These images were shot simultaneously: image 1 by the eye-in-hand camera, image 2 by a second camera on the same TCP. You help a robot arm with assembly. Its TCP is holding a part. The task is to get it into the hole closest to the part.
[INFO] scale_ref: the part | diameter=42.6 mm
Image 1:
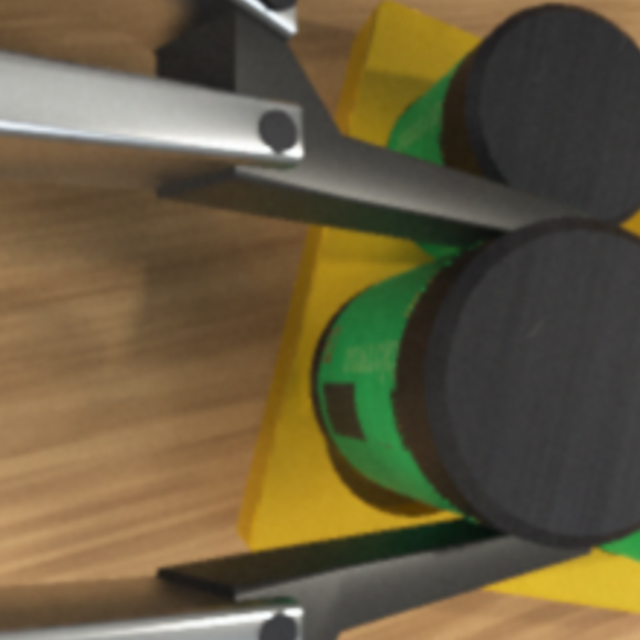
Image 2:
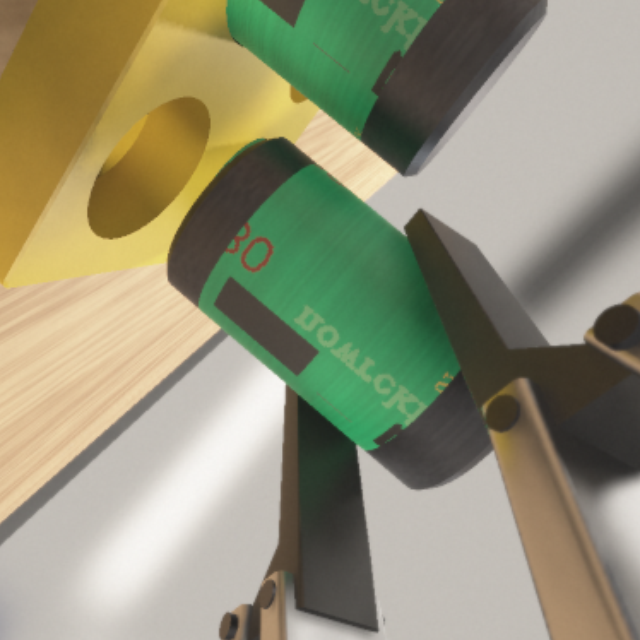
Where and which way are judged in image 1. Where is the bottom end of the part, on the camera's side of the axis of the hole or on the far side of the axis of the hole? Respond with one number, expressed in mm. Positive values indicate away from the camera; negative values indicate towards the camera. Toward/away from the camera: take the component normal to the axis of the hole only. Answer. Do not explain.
-9
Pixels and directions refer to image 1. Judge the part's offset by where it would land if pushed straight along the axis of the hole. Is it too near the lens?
Yes
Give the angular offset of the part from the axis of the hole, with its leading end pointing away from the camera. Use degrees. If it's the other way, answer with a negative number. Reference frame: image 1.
0
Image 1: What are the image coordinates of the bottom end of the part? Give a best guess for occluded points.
x=414, y=383
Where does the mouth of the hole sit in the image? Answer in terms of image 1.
x=418, y=422
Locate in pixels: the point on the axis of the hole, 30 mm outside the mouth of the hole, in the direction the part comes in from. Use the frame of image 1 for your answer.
x=463, y=428
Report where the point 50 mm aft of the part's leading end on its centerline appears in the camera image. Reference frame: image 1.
x=513, y=383
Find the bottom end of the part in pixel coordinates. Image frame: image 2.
x=225, y=210
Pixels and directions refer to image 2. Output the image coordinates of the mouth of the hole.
x=153, y=173
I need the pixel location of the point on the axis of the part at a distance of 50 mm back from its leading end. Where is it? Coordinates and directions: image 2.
x=390, y=349
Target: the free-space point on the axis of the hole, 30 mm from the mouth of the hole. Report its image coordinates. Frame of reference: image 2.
x=240, y=246
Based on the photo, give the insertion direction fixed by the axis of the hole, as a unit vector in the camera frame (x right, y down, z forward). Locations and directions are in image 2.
[-0.76, -0.65, 0.05]
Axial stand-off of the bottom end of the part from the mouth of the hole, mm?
25 mm
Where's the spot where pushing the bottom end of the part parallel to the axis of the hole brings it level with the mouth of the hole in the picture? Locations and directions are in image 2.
x=146, y=144
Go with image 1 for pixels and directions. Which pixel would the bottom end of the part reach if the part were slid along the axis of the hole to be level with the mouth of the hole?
x=381, y=383
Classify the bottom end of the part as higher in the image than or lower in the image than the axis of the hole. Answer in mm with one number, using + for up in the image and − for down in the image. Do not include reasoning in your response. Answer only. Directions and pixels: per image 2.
4
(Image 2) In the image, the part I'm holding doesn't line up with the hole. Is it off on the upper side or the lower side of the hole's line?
upper
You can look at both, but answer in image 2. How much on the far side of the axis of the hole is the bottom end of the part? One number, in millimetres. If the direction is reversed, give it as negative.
-12
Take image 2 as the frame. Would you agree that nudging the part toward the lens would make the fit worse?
Yes
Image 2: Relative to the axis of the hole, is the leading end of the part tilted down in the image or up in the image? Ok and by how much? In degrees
0°
